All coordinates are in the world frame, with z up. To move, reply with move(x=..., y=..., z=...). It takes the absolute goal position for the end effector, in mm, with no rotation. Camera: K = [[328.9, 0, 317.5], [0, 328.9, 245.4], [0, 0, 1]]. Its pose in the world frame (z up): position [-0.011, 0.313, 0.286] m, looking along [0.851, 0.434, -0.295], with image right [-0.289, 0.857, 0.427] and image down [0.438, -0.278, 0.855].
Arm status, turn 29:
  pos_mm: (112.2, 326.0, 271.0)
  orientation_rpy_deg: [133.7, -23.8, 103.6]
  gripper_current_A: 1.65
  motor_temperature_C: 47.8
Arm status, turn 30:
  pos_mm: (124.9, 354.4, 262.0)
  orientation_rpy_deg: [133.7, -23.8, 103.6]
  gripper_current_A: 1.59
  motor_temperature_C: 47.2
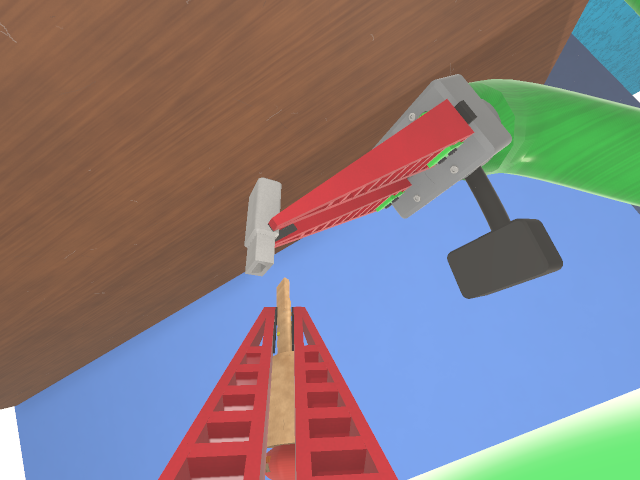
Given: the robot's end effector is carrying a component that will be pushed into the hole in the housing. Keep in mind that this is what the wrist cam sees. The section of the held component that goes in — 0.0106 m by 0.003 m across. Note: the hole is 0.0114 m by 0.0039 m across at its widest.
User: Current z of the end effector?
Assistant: 262.0
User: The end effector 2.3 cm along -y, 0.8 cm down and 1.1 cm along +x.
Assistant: move(x=135.9, y=331.4, z=254.0)
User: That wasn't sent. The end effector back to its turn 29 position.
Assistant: move(x=112.2, y=326.0, z=271.0)
